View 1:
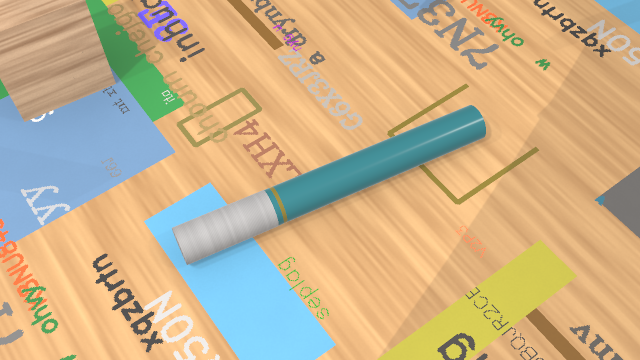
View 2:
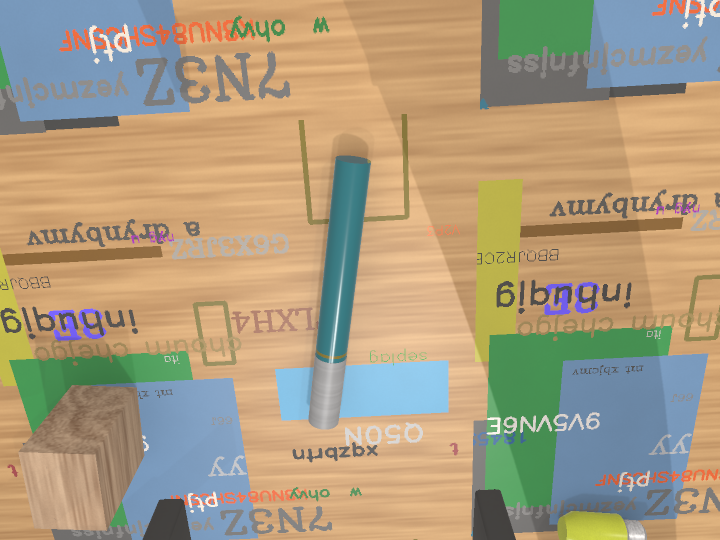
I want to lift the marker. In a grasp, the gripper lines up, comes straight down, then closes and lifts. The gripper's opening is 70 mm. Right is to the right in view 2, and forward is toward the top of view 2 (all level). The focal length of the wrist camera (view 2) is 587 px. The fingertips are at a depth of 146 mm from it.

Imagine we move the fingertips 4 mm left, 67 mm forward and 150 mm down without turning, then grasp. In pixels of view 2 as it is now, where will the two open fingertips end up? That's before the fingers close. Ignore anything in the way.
(254, 147) and (413, 142)

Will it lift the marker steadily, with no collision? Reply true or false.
true
